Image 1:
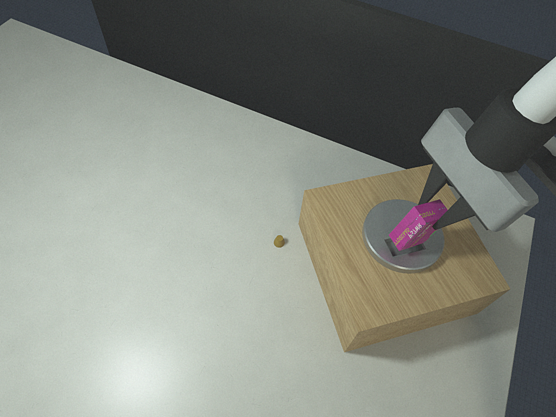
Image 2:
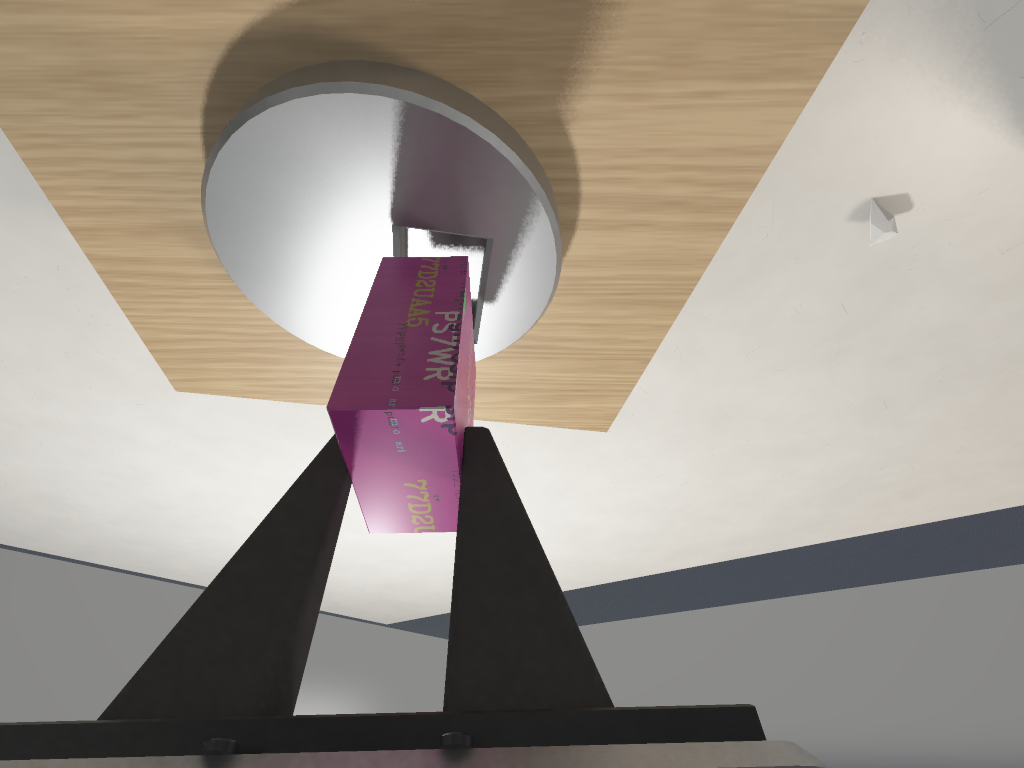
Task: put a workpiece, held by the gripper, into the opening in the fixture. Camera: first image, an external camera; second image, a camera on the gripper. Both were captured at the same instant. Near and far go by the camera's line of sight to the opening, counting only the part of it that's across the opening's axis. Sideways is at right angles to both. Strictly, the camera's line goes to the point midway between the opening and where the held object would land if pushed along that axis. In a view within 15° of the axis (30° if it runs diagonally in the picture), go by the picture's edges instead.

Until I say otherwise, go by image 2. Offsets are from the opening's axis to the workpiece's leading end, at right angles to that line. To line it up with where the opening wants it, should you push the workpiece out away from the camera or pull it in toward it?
Pull in
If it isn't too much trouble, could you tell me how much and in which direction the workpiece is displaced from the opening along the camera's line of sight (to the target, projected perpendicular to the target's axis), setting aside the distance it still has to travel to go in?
1 mm away from the camera
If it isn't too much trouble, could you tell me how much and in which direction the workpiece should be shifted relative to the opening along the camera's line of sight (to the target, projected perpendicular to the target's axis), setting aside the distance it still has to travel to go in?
1 mm toward the camera
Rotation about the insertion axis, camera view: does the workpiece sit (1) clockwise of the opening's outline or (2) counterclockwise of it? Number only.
2
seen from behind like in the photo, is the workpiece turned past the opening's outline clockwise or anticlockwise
anticlockwise
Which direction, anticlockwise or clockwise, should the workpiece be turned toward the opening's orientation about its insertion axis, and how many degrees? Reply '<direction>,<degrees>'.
clockwise,9
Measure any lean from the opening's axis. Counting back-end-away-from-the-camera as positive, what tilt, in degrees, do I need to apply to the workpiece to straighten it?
13 degrees
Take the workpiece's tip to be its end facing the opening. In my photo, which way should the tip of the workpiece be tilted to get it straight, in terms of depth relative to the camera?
Toward the camera
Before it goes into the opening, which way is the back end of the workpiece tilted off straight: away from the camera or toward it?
The back end is tilted 13° toward the camera.
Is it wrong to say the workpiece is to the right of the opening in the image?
Yes
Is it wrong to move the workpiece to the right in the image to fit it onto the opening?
No
